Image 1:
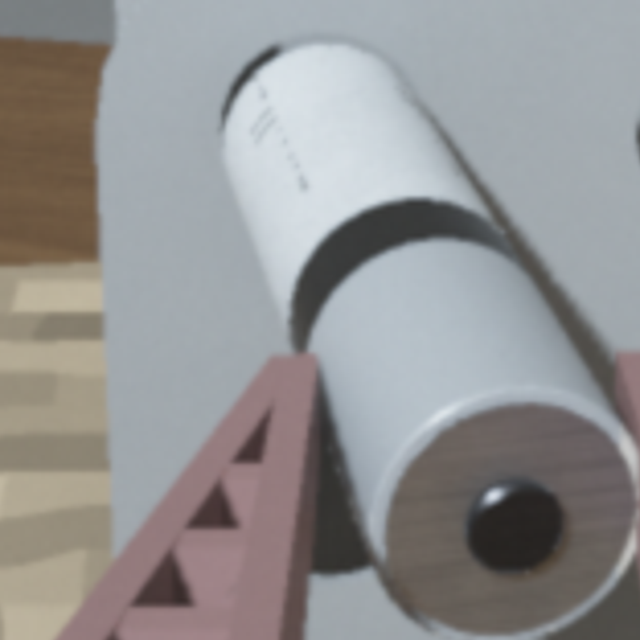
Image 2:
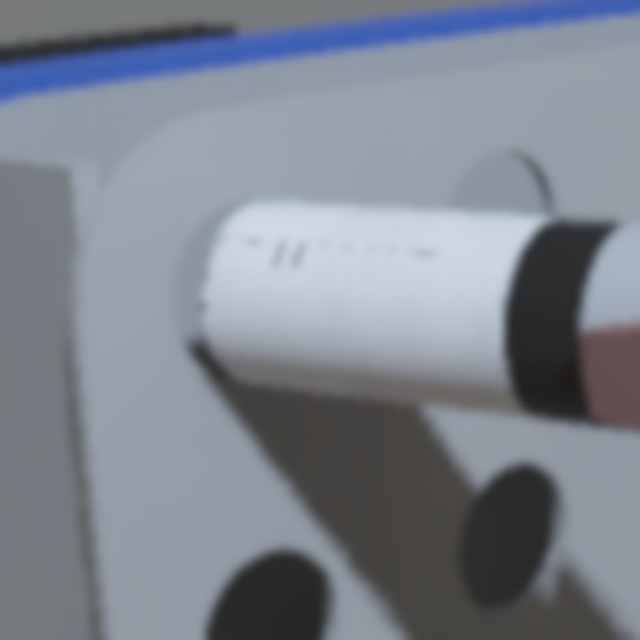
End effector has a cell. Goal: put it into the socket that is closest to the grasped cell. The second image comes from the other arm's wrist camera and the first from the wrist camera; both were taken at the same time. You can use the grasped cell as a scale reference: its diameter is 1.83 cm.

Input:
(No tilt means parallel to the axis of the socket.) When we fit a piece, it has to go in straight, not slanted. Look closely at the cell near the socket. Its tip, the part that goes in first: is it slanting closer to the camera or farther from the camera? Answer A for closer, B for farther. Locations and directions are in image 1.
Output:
B
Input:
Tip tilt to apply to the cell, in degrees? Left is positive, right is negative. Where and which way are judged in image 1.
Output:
-12°
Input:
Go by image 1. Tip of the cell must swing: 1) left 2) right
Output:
2
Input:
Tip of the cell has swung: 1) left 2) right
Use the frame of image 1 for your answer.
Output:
1
